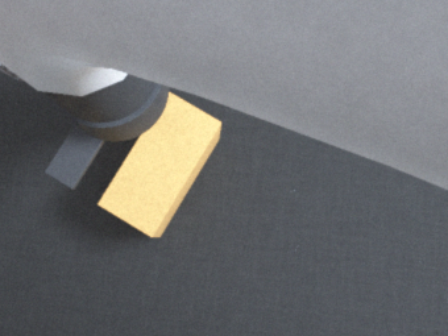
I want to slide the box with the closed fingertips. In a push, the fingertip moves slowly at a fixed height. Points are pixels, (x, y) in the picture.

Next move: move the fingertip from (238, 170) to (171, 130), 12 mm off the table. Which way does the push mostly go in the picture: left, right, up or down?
left

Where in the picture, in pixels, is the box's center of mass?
(163, 169)

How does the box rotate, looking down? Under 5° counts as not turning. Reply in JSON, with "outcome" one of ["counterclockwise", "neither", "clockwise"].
{"outcome": "counterclockwise"}
